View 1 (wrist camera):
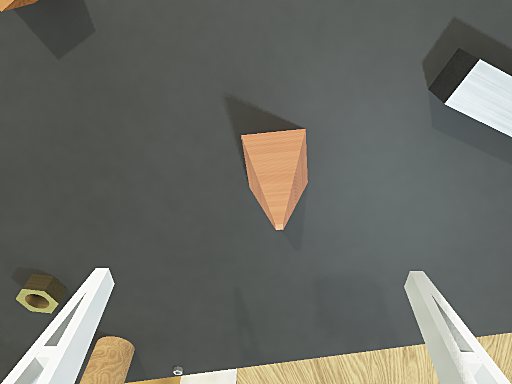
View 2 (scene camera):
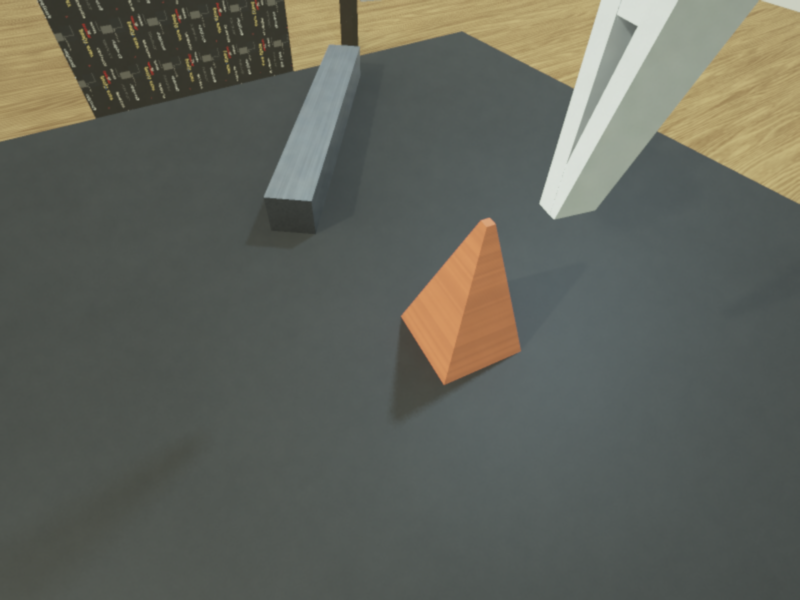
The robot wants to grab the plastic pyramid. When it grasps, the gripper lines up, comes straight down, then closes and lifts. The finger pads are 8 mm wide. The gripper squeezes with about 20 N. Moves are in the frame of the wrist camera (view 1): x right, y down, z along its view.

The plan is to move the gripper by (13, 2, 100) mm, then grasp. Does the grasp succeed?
No.
